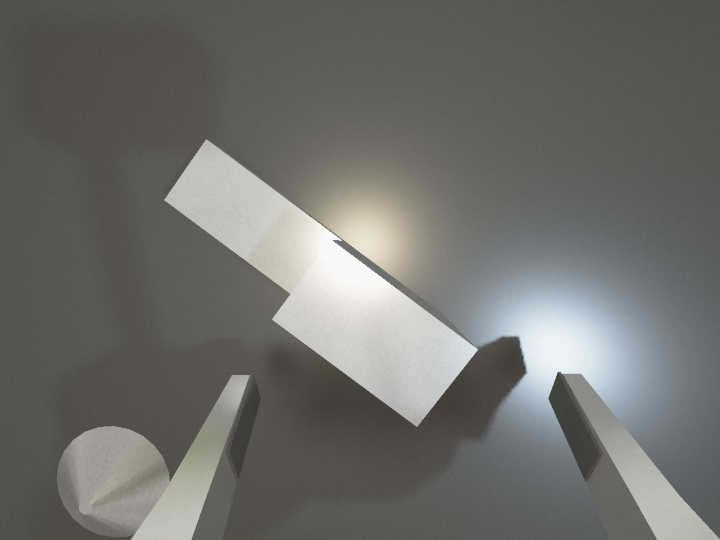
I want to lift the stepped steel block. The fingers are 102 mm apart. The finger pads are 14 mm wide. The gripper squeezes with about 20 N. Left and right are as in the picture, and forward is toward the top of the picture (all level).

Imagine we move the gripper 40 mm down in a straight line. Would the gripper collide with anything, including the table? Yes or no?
Yes
